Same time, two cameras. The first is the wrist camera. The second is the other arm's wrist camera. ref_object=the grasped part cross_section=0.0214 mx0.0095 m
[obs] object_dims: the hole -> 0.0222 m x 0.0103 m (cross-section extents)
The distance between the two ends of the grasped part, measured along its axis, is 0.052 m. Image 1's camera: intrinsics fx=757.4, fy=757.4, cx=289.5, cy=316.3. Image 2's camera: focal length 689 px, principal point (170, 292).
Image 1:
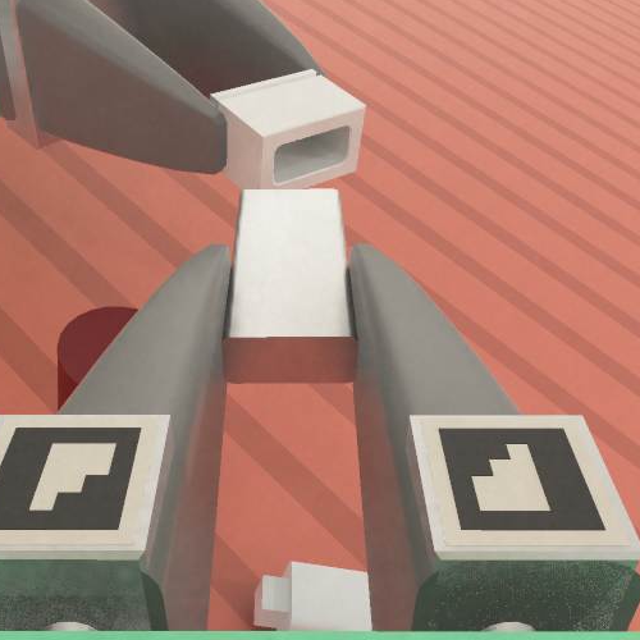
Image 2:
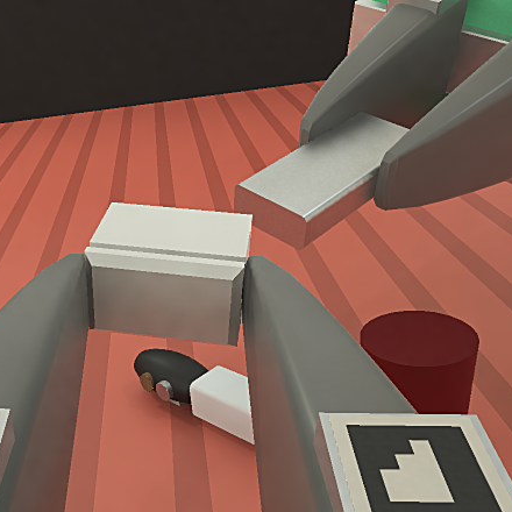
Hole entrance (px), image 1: (312, 155)
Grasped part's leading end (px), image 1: (290, 209)
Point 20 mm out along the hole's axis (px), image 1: (366, 196)
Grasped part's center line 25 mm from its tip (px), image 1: (290, 271)
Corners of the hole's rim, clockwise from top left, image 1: (275, 147), (351, 125), (346, 162), (273, 186)
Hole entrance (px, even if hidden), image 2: (180, 245)
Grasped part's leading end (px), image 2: (268, 217)
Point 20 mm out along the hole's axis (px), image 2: (193, 206)
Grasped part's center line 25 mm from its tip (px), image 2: (330, 175)
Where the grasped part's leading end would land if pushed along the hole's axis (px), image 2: (264, 250)
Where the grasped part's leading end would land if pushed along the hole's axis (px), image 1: (248, 173)

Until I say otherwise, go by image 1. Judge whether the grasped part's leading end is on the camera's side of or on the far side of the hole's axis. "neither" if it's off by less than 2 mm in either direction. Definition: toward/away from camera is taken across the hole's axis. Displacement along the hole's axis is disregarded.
Camera's side

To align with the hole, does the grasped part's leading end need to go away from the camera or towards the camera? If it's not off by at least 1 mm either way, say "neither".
Away

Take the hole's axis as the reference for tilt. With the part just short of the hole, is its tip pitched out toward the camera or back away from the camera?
Back away from the camera

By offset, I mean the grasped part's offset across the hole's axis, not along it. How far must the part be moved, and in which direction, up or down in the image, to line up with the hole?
12.6 mm up

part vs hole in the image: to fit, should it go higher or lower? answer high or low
high

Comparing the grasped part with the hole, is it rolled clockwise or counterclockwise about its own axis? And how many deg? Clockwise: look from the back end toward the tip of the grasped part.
2.1° counterclockwise

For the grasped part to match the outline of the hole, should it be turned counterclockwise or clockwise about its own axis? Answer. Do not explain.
Clockwise

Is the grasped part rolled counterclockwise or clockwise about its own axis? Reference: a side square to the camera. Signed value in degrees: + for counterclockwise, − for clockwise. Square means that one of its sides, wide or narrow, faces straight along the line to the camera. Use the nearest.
0.4

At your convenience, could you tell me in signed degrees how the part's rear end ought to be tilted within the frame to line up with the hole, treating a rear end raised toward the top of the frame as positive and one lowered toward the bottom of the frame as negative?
+19.0°
